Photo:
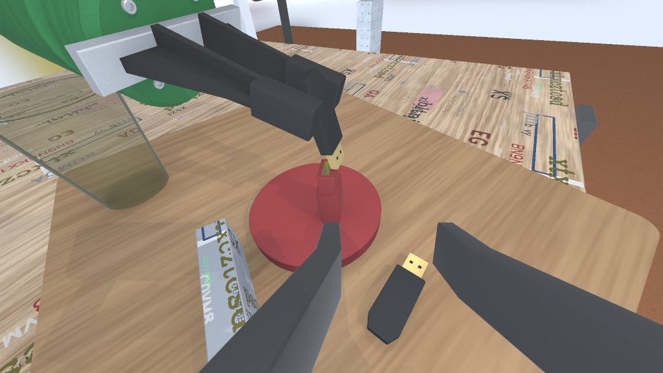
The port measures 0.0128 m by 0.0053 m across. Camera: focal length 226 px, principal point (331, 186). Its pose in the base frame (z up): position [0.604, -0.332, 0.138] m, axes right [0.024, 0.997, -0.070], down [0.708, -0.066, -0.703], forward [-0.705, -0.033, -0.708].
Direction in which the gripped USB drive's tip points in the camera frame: [0.29, 0.69, 0.66]
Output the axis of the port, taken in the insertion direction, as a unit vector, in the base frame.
[0.00, 0.00, -1.00]
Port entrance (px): (327, 168)
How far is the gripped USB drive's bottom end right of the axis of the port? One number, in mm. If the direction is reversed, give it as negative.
6.5
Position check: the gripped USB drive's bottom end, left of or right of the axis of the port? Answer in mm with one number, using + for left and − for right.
-6.5
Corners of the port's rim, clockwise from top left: (324, 161), (333, 161), (330, 175), (321, 175)
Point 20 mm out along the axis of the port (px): (324, 139)
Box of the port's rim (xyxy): [321, 161, 333, 175]
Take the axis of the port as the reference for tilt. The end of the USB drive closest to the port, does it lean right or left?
It leans right.
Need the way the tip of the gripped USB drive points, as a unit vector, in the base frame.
[0.03, 0.22, -0.98]
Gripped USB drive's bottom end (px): (338, 162)
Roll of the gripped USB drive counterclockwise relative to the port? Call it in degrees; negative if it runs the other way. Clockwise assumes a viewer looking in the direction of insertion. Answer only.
-14
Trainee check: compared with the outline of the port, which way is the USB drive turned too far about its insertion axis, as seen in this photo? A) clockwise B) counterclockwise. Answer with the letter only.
A
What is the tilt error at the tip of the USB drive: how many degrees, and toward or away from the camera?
2° toward the camera
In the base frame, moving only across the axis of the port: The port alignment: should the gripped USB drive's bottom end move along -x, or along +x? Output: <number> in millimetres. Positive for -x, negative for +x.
-1.1
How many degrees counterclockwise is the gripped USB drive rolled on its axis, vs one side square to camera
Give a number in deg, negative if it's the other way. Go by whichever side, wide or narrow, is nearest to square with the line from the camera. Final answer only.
-32
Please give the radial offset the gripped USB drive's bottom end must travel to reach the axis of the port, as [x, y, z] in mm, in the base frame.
[1.1, -6.4, 0.0]
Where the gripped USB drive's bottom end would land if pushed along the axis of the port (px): (338, 166)
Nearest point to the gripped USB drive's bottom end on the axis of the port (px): (327, 164)
